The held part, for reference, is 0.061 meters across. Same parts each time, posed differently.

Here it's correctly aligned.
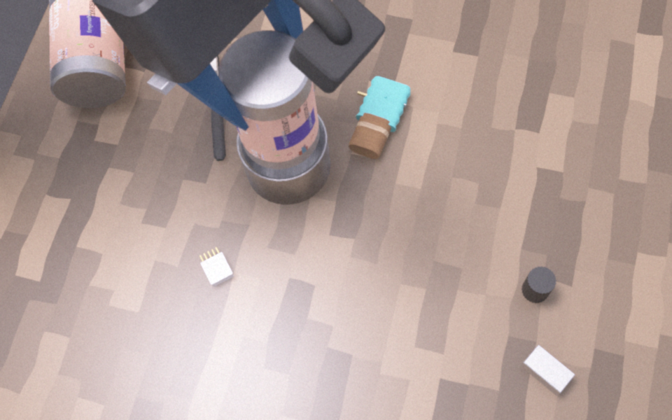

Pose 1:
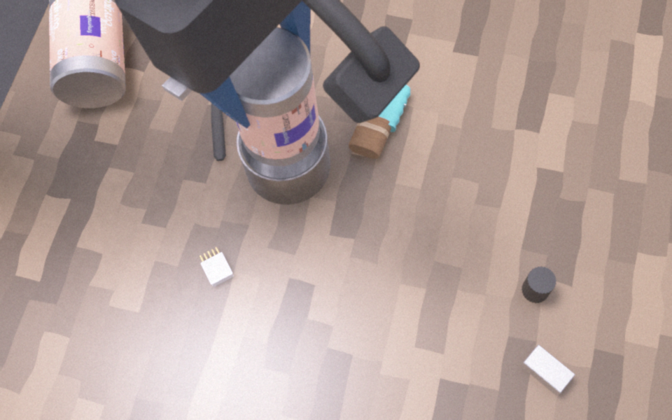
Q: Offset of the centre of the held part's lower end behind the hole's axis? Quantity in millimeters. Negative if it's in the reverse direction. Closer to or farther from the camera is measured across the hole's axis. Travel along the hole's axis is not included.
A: 1
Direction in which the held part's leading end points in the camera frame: [0.05, 0.38, 0.92]

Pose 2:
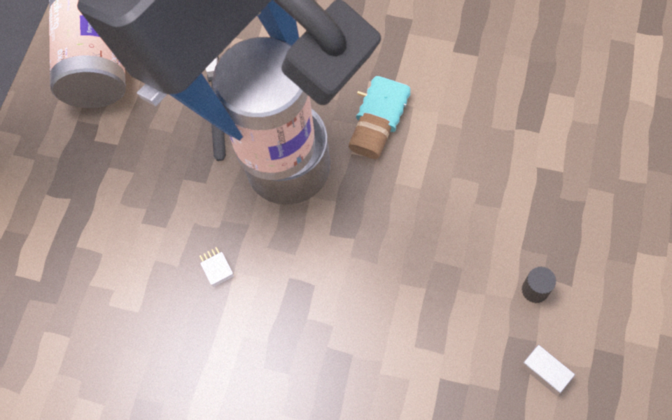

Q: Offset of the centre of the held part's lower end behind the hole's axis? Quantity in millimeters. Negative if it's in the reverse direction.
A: -13
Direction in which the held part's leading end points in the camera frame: [0.03, 0.39, 0.92]

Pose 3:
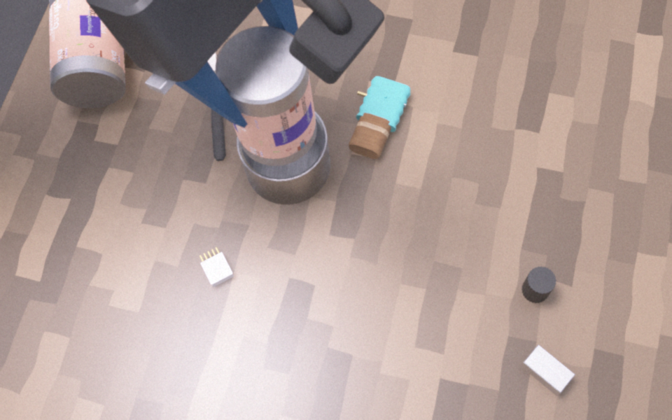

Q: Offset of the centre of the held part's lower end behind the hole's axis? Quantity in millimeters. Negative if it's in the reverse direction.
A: 2
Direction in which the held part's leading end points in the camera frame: [0.05, 0.38, 0.92]

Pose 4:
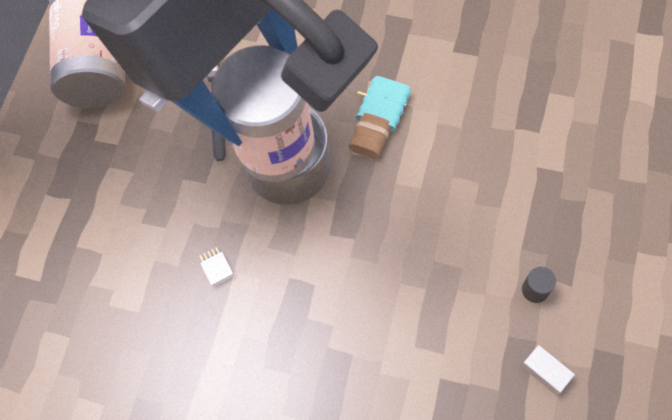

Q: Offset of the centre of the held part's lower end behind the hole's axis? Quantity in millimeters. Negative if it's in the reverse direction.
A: -9
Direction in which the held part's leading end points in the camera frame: [0.05, 0.35, 0.93]

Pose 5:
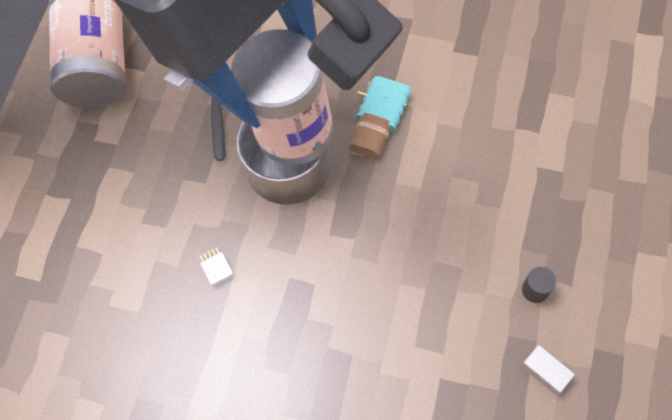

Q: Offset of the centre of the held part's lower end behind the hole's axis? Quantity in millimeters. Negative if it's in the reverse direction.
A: 4
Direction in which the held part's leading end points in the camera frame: [0.09, 0.36, 0.93]
